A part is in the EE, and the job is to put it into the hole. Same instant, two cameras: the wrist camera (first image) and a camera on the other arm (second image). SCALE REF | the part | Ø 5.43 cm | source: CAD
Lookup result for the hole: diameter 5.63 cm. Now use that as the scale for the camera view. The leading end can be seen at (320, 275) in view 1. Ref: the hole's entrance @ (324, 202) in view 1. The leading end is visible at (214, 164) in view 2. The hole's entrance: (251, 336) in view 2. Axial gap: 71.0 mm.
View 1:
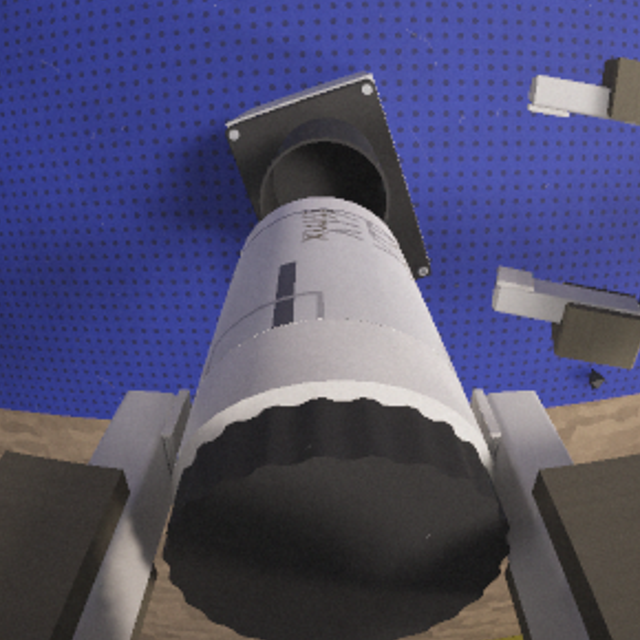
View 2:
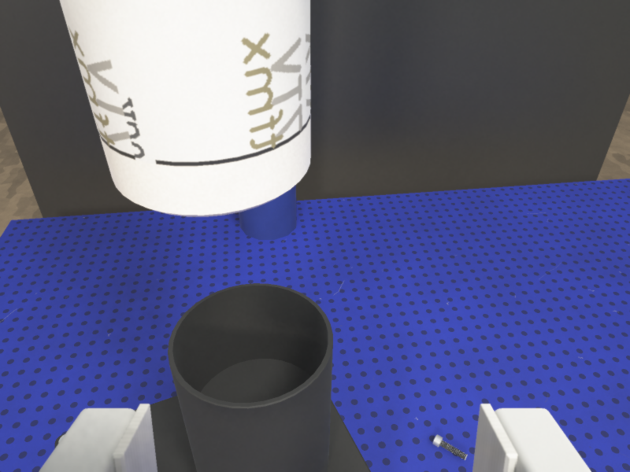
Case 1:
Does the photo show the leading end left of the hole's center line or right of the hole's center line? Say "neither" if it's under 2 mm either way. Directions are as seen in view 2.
left
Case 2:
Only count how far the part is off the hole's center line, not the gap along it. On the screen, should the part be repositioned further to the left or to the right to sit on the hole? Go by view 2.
It should be repositioned further to the right.
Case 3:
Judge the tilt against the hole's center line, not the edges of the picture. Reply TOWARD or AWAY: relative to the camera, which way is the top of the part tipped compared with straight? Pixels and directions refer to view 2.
TOWARD
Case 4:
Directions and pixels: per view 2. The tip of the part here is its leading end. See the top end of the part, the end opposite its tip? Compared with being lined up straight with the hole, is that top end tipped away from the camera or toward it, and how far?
Toward the camera, 2 degrees.
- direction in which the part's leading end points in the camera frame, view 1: [-0.04, -0.30, 0.95]
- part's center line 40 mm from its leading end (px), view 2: (193, 14)
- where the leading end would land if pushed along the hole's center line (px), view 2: (236, 337)
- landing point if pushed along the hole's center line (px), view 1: (323, 214)
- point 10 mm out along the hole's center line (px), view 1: (324, 209)
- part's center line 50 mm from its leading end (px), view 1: (325, 356)
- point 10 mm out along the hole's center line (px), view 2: (249, 317)
